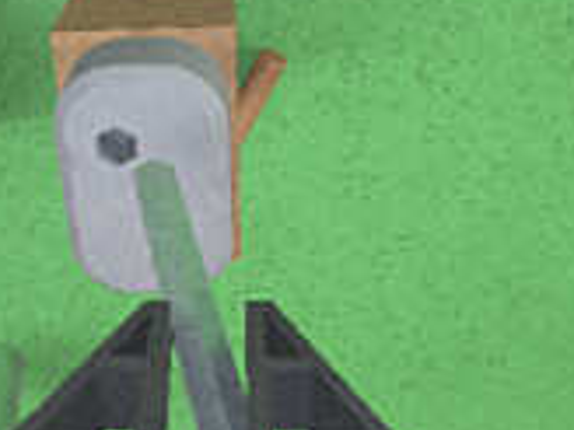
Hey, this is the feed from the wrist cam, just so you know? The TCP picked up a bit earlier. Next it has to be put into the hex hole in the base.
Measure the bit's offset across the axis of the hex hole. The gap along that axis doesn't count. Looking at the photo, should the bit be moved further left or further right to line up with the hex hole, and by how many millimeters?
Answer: Further left, 5.5 mm
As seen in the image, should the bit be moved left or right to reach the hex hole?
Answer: Left
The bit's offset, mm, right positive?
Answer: 5.5 mm
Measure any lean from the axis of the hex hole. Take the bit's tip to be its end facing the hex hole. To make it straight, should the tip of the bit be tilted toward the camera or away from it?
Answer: The tip should be tilted 5° away from the camera.
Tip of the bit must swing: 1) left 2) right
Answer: 2
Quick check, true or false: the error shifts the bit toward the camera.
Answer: True
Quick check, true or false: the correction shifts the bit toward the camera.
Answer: False
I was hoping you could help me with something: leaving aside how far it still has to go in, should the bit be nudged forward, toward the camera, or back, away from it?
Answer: back
